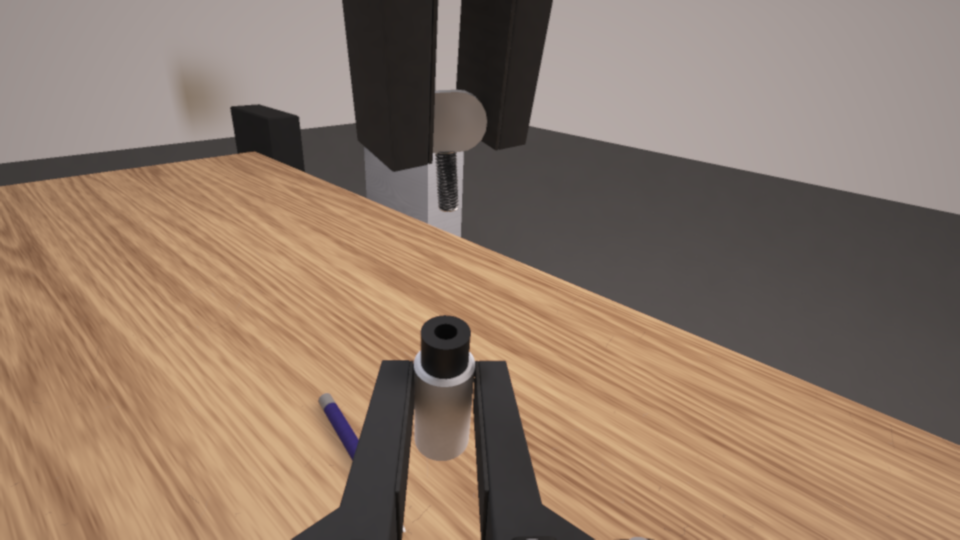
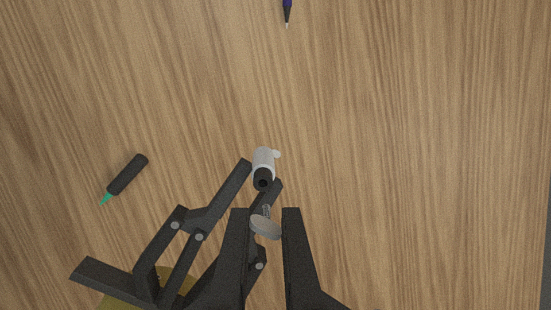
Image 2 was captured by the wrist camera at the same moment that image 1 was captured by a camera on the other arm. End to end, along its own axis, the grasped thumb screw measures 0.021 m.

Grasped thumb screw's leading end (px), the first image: [448, 208]
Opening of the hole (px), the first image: [445, 331]
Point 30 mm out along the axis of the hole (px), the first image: [450, 206]
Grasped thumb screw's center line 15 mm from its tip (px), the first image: [444, 127]
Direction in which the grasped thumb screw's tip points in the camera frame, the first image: [0.01, 0.86, 0.51]
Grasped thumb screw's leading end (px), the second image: [266, 207]
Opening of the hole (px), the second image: [262, 183]
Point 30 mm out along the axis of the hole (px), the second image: [262, 216]
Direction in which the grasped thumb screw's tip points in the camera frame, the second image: [-0.01, -0.29, 0.96]
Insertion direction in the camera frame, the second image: [-0.03, -0.40, 0.92]
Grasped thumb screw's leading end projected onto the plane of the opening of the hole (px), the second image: [266, 177]
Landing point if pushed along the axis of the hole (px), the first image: [444, 320]
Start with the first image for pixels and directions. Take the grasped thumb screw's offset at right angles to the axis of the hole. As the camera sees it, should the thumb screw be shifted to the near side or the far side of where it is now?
the near side
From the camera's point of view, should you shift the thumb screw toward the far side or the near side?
The near side
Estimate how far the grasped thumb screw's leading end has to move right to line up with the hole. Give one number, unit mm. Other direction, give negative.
0.4
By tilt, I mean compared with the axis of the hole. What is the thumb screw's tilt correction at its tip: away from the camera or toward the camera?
The tip needs 5° away from the camera.
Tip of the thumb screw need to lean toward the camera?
No
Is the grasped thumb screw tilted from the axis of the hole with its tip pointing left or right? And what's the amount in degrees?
4 deg right
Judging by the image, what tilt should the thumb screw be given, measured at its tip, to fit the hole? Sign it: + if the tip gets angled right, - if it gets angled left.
-4°
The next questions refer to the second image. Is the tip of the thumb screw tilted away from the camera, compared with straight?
Yes
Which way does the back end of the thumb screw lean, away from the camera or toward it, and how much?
Toward the camera, 7 degrees.
